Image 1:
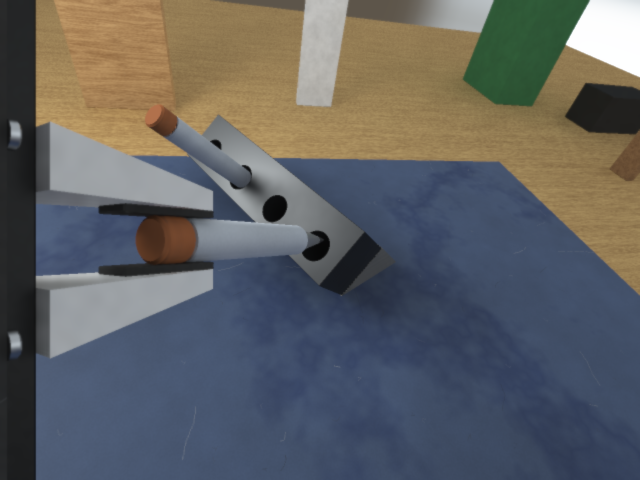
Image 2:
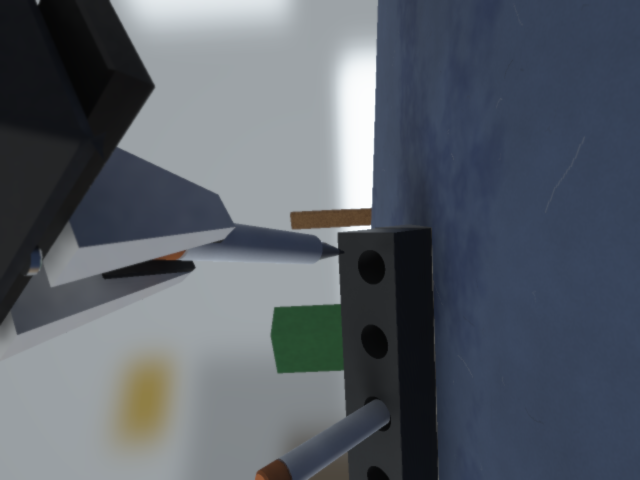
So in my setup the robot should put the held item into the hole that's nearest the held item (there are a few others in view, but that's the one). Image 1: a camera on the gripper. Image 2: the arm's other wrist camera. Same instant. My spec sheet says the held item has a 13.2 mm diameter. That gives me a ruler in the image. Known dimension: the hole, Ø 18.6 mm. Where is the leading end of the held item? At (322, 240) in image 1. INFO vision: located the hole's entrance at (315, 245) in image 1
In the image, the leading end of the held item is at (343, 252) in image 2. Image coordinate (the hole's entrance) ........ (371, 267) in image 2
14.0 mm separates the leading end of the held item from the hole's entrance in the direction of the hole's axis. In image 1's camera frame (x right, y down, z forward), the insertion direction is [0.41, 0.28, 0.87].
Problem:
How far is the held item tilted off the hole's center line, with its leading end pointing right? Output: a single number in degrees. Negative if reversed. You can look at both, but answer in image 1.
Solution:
3

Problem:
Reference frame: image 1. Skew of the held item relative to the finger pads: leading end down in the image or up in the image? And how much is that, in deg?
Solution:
0°

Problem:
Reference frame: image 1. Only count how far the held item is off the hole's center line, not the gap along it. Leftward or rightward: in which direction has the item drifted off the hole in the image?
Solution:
Rightward

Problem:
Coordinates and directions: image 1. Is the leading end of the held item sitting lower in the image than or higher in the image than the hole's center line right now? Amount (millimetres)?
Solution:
2.1 mm lower

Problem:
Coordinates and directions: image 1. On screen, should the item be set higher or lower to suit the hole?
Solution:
higher

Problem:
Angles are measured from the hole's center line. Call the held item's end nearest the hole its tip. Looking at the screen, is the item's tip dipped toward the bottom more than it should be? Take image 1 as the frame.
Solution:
No

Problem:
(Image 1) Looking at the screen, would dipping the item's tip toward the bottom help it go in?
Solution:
Yes
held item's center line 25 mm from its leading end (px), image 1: (299, 240)
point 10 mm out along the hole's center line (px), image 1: (307, 240)
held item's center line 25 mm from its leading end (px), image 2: (315, 249)
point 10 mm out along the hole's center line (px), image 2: (358, 269)
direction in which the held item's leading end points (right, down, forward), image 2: [0.56, 0.08, 0.82]
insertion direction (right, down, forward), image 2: [0.74, -0.09, 0.67]
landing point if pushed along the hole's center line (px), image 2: (361, 249)
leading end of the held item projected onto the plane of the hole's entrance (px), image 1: (332, 246)
